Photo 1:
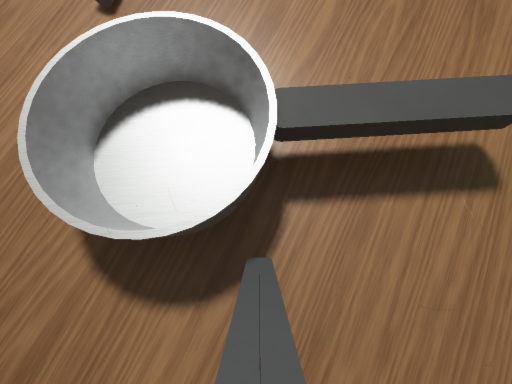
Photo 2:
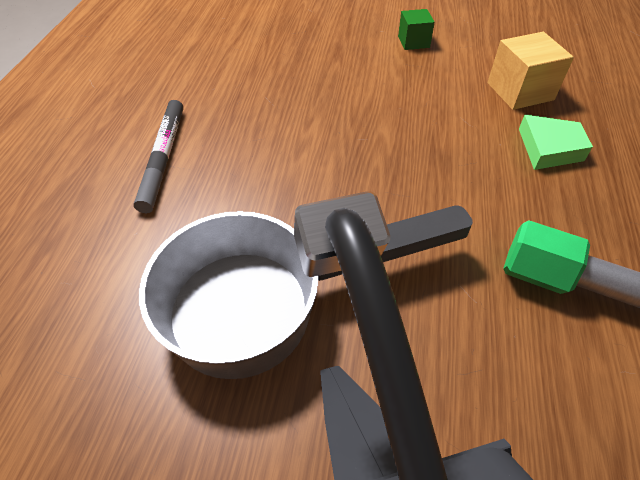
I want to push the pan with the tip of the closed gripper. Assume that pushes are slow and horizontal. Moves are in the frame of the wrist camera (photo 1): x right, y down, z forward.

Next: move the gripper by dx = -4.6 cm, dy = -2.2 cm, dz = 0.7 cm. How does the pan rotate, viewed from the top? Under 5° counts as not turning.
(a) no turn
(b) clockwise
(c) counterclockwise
b

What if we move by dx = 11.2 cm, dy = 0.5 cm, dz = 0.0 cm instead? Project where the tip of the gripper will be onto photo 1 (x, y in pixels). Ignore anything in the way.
(474, 270)
